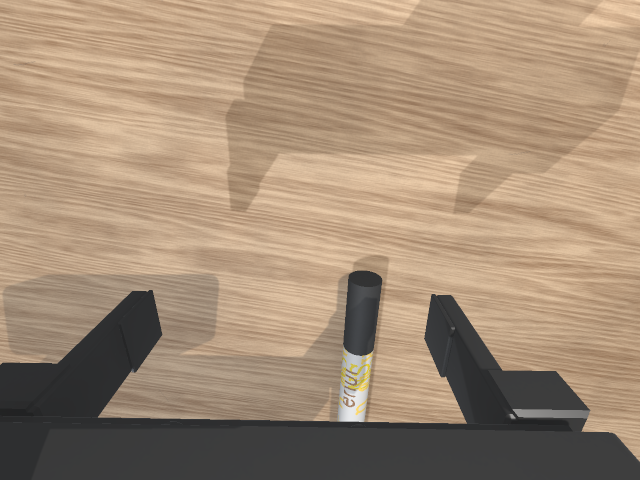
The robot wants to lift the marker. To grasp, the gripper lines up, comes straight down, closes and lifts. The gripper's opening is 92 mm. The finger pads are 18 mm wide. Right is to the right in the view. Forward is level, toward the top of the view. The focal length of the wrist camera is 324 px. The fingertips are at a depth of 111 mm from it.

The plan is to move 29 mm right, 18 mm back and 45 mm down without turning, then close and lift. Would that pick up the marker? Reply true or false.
true
